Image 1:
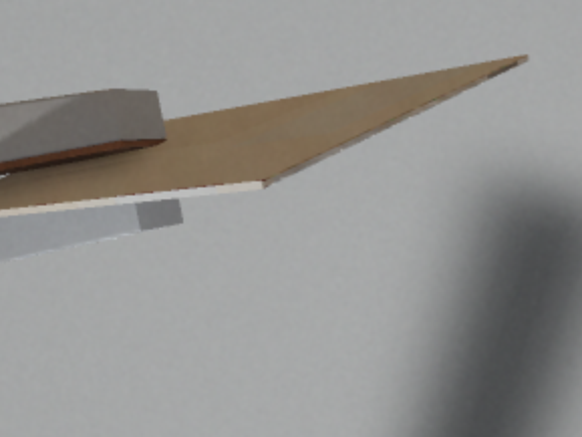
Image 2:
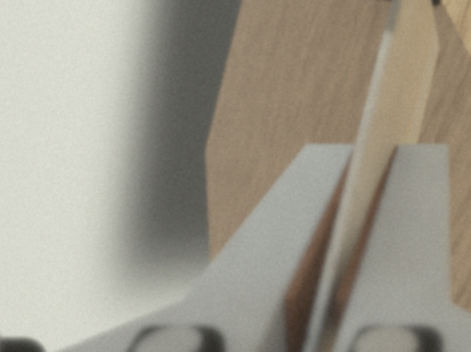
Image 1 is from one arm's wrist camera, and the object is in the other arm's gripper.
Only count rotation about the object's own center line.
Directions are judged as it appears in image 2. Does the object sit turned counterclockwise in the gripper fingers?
No

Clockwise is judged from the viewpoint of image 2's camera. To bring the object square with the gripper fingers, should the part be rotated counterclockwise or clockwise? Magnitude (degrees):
12° counterclockwise

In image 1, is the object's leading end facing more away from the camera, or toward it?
Toward

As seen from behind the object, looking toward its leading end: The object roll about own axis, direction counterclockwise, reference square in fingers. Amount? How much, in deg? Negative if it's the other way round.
-12

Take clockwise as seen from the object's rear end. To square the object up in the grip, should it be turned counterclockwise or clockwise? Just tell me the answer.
Counterclockwise
